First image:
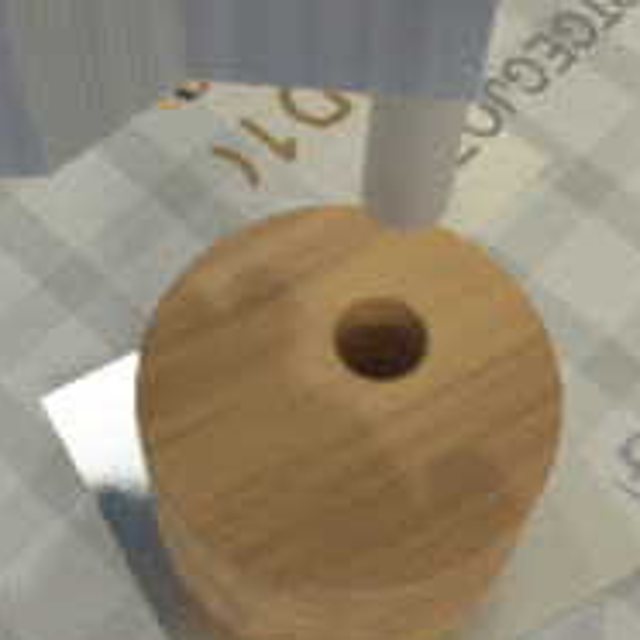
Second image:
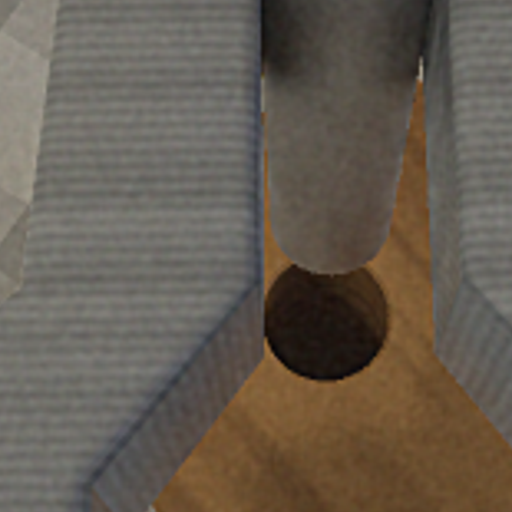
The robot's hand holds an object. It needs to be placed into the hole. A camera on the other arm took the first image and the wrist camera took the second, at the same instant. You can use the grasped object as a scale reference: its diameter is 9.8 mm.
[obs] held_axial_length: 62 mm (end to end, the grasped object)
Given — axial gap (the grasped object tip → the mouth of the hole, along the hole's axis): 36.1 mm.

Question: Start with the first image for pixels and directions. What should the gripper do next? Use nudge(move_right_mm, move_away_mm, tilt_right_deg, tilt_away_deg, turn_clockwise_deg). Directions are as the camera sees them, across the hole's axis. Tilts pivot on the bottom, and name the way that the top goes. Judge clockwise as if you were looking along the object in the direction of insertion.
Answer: nudge(-0.3, -0.3, 0, 0, 0)
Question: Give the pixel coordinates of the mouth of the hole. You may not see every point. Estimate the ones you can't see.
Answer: (380, 337)
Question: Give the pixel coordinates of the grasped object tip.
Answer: (405, 194)
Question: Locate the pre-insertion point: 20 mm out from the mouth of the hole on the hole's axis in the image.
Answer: (391, 265)
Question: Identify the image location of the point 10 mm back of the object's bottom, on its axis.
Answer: (413, 144)
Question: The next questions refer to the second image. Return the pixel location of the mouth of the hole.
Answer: (325, 316)
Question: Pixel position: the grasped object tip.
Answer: (330, 214)
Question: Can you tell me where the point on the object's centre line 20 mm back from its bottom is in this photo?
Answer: (335, 139)
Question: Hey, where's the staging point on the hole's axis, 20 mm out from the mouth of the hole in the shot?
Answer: (329, 266)
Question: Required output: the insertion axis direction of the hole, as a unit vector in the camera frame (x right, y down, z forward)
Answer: [-0.02, 0.41, 0.91]
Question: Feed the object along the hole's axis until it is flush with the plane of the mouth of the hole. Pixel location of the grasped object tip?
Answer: (322, 313)
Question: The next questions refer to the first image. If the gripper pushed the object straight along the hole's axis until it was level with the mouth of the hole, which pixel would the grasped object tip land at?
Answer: (383, 336)
